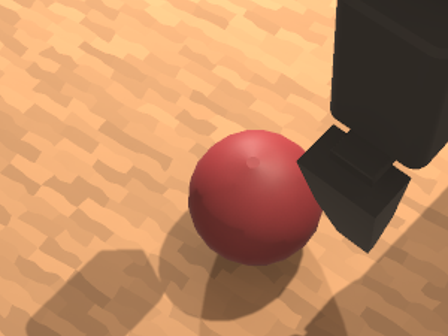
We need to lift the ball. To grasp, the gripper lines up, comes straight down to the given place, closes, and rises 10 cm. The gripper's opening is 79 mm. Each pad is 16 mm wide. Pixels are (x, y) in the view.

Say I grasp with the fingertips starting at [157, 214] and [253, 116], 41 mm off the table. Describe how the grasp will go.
It slips out as the fingers close.
